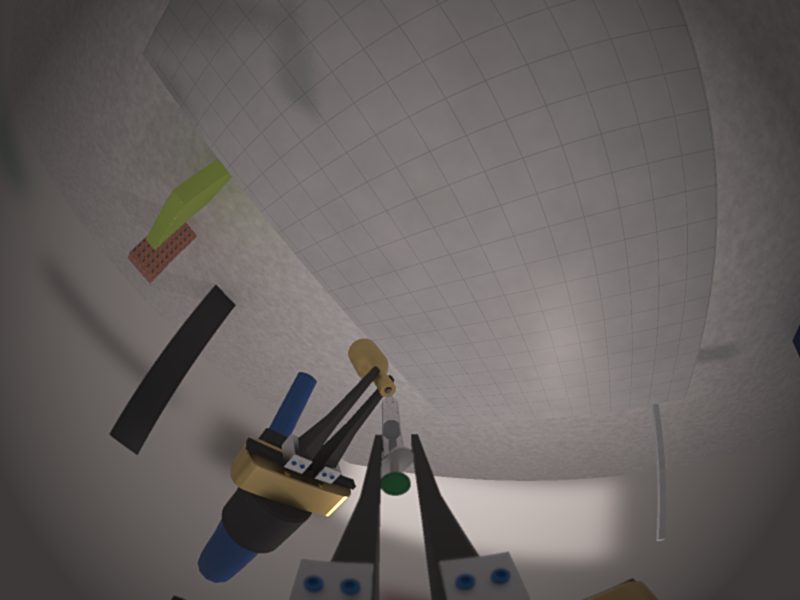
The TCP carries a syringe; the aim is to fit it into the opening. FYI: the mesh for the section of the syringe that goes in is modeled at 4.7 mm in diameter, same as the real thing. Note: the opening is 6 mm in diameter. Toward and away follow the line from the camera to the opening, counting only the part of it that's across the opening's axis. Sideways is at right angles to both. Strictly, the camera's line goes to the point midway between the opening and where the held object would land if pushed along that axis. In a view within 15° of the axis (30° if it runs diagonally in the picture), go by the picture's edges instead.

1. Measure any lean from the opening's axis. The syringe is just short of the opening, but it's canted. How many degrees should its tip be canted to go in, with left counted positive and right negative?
+12°

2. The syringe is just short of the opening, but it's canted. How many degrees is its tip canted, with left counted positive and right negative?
-12°

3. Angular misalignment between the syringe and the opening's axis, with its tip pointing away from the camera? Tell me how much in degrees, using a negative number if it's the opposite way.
17

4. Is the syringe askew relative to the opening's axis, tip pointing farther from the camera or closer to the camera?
farther

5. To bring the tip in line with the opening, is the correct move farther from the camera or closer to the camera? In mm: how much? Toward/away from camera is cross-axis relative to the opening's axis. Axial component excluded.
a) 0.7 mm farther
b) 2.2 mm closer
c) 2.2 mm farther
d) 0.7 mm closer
c
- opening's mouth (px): [388, 390]
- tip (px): [389, 391]
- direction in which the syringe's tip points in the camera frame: [-0.06, -0.12, 0.99]
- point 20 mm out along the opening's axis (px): [398, 404]
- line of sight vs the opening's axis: 38°
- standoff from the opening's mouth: 4.5 mm
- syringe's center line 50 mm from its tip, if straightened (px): [418, 433]
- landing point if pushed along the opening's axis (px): [387, 388]
